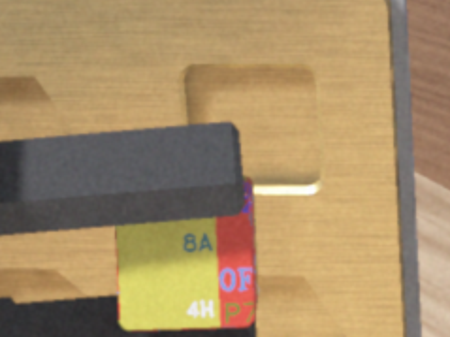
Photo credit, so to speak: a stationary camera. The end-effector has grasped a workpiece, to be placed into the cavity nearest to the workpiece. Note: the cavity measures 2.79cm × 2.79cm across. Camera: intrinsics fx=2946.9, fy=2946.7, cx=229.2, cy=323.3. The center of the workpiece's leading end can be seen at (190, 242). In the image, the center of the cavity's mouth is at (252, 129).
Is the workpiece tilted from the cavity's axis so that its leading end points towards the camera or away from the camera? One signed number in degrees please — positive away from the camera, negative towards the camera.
18
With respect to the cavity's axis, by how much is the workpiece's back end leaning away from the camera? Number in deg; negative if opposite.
-18
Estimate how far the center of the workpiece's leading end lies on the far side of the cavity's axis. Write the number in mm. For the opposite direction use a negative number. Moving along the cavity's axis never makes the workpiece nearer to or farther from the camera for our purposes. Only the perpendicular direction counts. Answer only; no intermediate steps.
-2.2
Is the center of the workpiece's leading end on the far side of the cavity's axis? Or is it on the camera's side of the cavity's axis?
Camera's side
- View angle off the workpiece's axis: 11 degrees
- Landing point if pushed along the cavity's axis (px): (238, 114)
